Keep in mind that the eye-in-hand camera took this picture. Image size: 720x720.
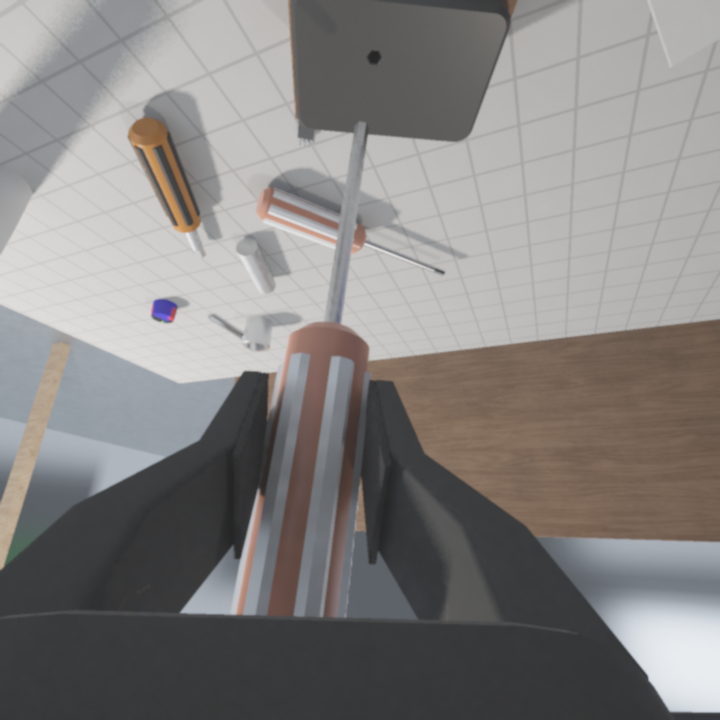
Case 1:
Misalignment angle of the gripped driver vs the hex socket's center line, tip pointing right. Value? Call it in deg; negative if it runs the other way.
4

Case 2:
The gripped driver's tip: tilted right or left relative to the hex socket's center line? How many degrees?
right, 4°

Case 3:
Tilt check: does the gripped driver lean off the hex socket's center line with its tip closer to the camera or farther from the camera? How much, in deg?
farther, 1°

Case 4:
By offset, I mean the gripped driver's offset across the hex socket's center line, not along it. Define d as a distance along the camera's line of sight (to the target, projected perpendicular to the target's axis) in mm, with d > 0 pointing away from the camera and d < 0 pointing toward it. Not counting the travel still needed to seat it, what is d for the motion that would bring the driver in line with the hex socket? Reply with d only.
-3.0

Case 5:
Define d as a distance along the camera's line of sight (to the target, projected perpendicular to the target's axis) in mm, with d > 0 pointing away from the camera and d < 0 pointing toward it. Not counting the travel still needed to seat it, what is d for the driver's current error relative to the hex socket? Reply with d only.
3.0

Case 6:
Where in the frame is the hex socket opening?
(374, 57)

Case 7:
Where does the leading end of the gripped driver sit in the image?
(361, 126)

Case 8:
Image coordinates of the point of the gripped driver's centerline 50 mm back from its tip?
(342, 257)

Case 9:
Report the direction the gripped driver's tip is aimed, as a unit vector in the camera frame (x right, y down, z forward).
[0.11, -0.92, 0.39]

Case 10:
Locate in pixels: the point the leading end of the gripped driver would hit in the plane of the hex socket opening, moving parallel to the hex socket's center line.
(364, 66)

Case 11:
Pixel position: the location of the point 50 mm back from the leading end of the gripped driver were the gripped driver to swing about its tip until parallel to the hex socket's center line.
(355, 259)
